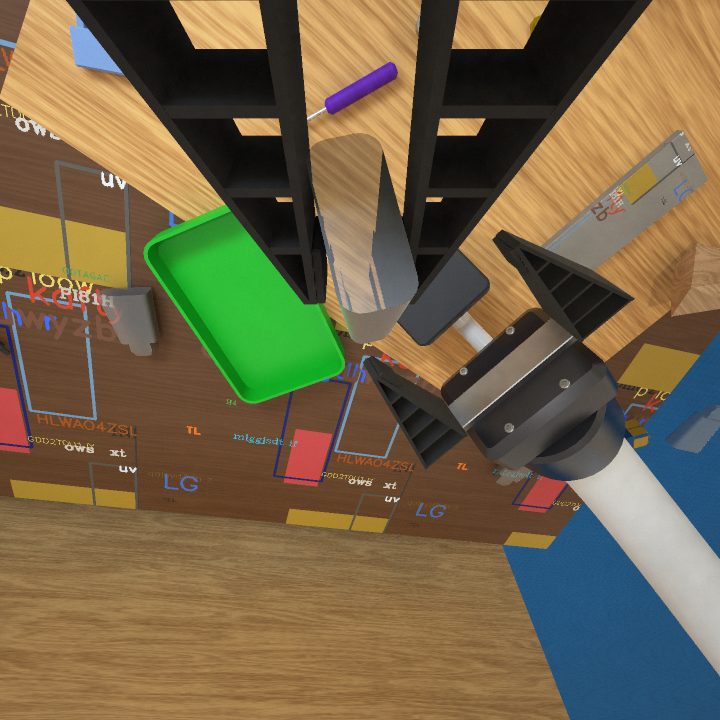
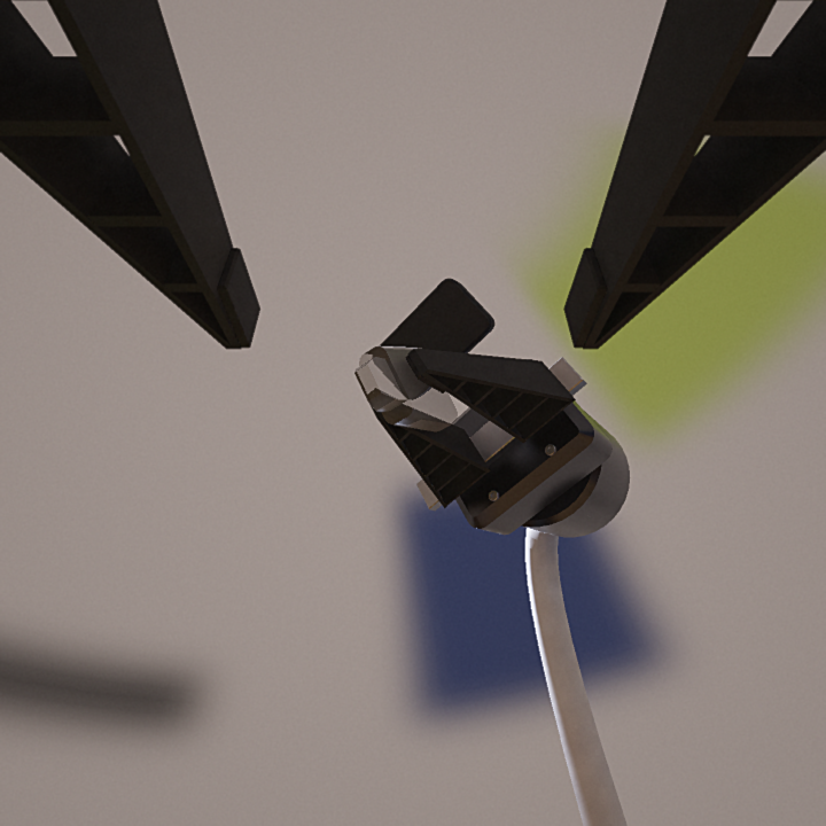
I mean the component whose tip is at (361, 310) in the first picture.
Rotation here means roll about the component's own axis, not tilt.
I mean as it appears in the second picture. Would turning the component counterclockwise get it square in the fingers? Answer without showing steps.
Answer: Yes
